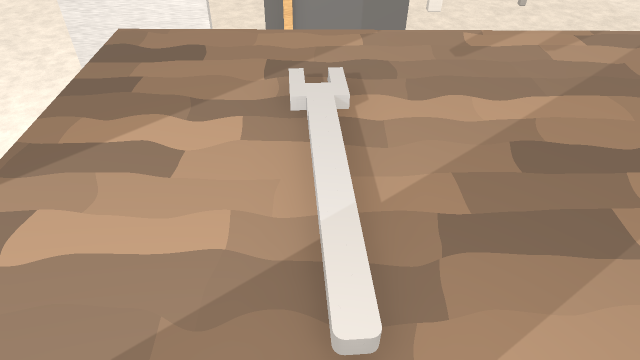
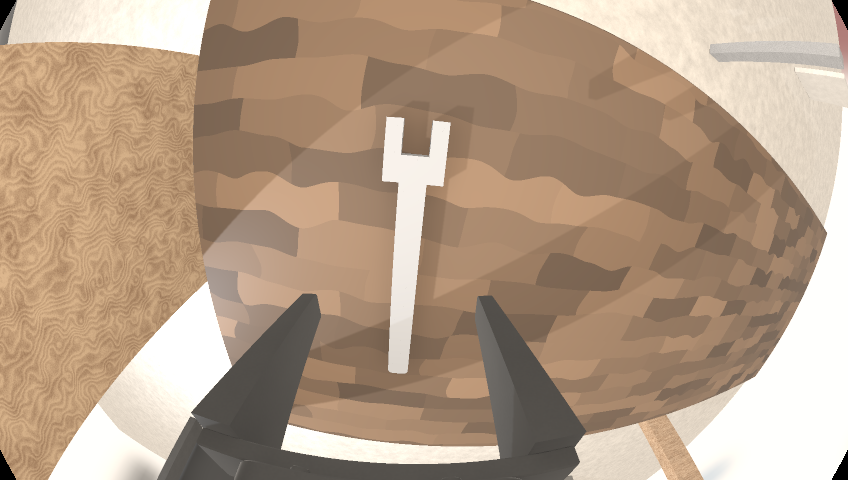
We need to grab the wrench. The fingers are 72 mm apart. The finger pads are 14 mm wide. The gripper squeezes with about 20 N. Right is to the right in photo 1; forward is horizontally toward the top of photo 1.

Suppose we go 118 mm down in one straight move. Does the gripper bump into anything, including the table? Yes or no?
Yes
